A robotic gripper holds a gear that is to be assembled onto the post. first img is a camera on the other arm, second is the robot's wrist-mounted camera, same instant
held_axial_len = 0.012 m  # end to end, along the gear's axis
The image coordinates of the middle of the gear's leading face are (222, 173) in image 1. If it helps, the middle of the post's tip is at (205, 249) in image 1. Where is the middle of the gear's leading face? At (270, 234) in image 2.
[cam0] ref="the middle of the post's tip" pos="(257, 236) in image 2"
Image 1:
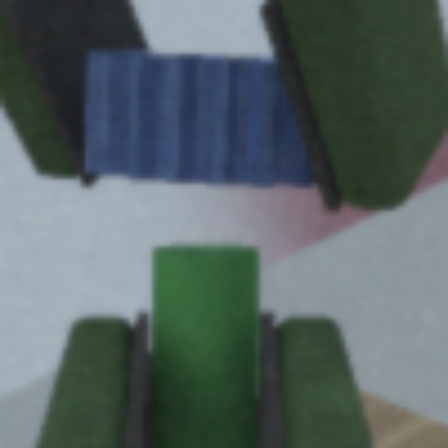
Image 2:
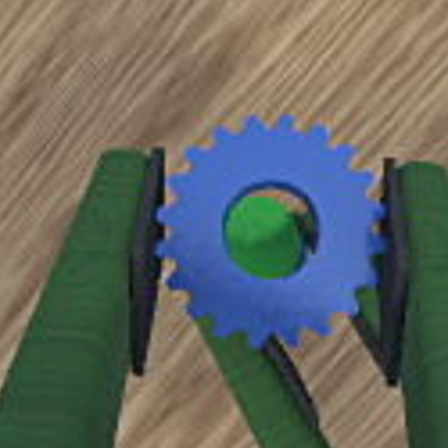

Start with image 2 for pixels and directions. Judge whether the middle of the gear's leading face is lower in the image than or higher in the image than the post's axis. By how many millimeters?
lower, 0.2 mm
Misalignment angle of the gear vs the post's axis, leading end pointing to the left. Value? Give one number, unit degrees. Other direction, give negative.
2
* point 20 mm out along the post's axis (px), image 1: (205, 63)
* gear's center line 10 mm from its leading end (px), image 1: (226, 79)
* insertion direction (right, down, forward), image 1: [0.00, 1.00, 0.07]
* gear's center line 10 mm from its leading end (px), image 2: (271, 230)
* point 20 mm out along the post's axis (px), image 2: (249, 228)
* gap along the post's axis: 8.3 mm
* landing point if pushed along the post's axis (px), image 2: (273, 238)
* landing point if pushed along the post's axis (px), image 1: (222, 251)
